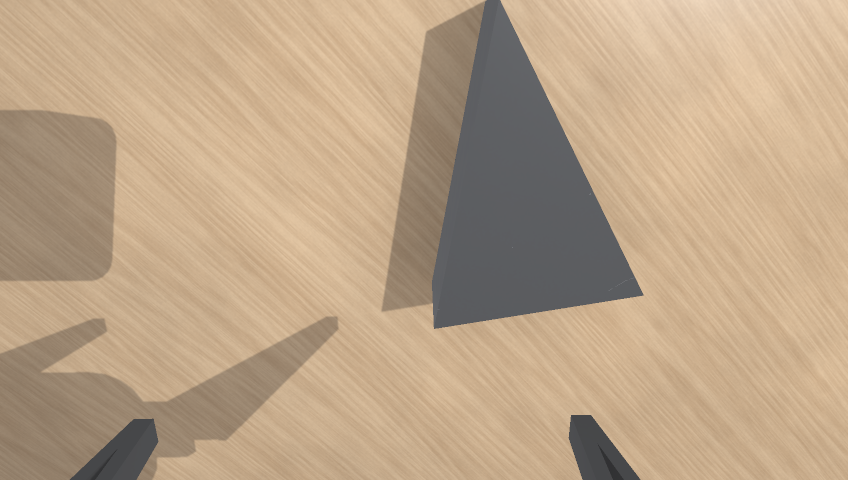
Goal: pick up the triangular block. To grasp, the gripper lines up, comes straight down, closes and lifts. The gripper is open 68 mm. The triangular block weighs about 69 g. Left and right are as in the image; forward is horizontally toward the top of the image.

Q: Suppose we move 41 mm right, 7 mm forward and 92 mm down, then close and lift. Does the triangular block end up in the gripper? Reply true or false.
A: true
